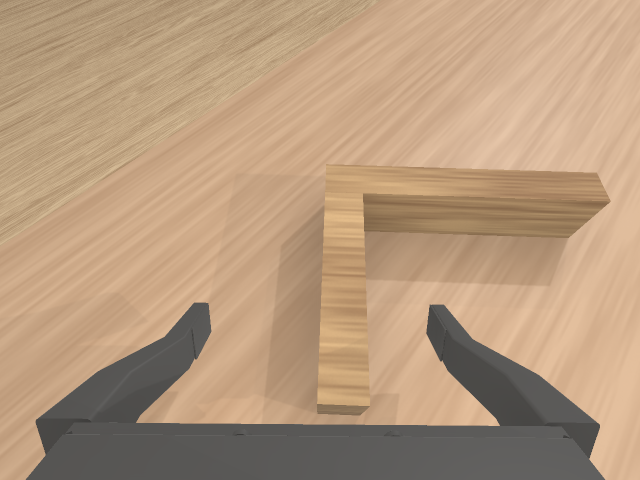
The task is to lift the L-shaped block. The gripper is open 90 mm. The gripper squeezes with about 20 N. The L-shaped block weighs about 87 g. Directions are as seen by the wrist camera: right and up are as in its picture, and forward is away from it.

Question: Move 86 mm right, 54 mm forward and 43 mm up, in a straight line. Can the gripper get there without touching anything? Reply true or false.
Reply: false

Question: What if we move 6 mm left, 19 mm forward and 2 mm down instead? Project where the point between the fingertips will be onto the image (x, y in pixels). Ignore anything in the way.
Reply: (306, 313)

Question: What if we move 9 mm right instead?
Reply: (340, 319)

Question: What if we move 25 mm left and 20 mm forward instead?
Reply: (266, 308)

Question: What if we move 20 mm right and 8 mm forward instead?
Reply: (363, 314)

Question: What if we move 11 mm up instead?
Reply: (318, 290)
